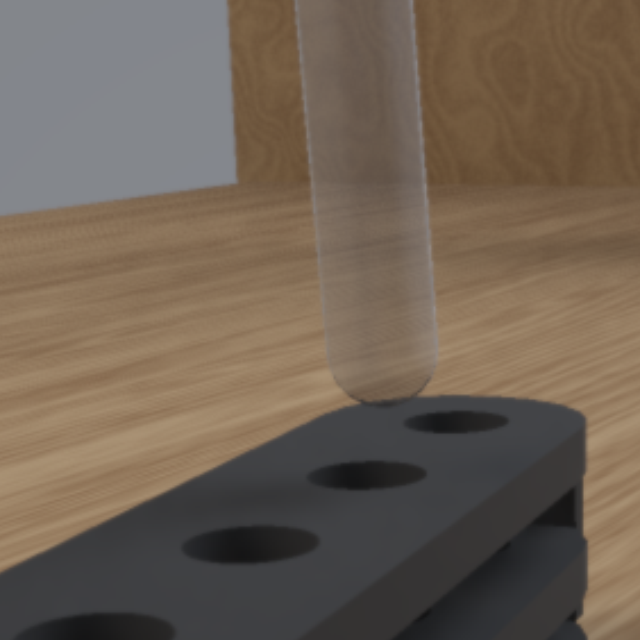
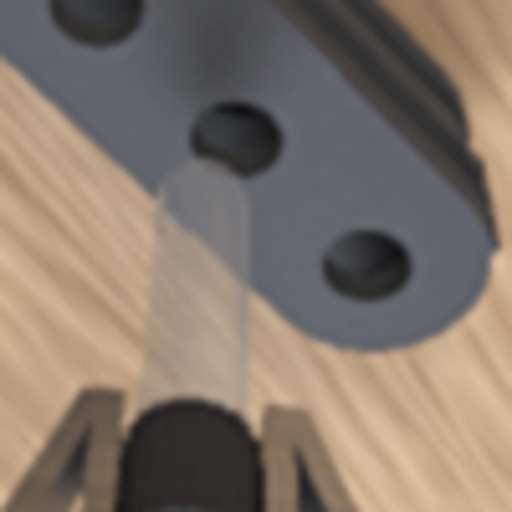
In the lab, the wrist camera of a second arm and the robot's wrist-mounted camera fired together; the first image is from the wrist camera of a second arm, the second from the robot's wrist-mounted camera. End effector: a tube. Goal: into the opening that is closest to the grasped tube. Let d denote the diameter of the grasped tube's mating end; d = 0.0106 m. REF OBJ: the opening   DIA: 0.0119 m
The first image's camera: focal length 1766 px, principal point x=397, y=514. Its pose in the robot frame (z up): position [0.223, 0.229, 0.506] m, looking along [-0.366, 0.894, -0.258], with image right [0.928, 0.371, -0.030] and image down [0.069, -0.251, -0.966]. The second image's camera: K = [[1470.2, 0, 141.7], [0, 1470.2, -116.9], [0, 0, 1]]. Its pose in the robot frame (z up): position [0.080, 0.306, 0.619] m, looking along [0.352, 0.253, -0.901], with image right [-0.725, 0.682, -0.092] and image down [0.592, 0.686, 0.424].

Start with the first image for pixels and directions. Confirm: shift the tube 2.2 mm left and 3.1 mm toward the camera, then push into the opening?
Not yet. That move goes the wrong way. Tilt the tube's back end 3° right, pivoting on its tip. Move the tube 2.2 mm left and 3.1 mm away from the camera. Then slide it straight in.
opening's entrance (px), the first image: x=366, y=475
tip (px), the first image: x=386, y=405
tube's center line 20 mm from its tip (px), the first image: x=369, y=194
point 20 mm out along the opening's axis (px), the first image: x=359, y=271
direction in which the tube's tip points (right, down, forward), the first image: [0.08, 0.96, 0.25]
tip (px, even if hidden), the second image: x=203, y=179
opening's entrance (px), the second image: x=236, y=140
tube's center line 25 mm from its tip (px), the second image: x=197, y=314
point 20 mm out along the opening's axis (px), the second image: x=230, y=242
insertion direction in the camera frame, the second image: [0.09, -0.42, 0.90]
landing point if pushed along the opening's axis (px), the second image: x=206, y=143
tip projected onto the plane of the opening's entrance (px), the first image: x=389, y=481
